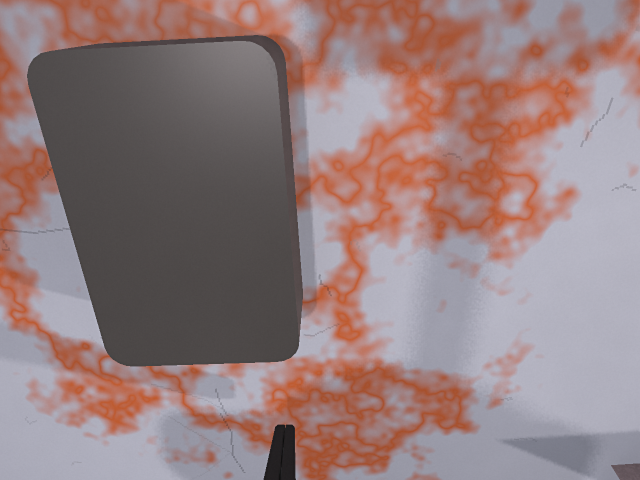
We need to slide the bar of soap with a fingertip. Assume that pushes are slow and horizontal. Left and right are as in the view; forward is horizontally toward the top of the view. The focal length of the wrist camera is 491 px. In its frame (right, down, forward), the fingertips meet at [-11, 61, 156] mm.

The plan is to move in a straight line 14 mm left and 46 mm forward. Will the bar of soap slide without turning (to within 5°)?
Yes.
